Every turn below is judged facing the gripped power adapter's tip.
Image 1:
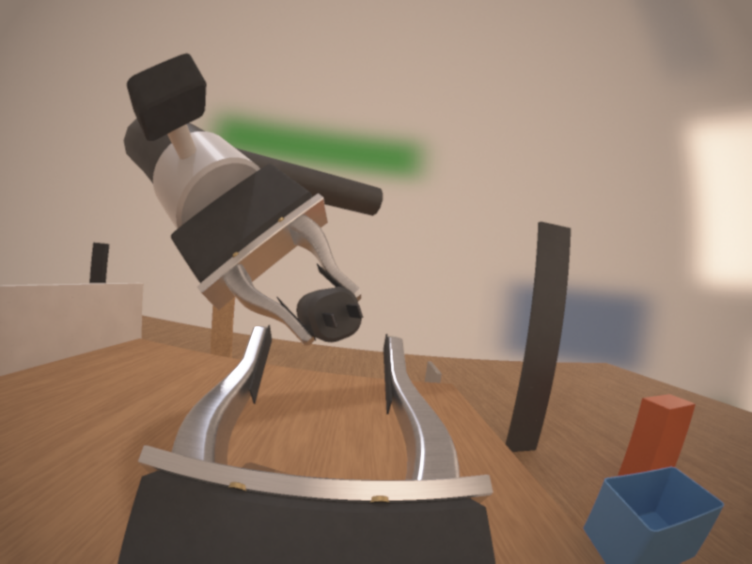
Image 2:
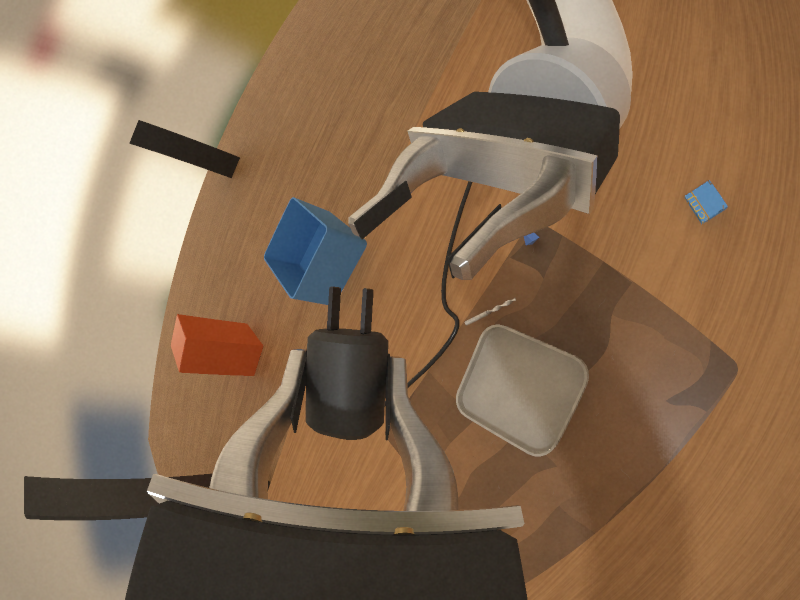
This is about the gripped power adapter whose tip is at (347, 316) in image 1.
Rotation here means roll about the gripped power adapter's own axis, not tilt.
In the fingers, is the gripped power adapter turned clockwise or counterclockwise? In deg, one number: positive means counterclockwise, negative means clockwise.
-21.5
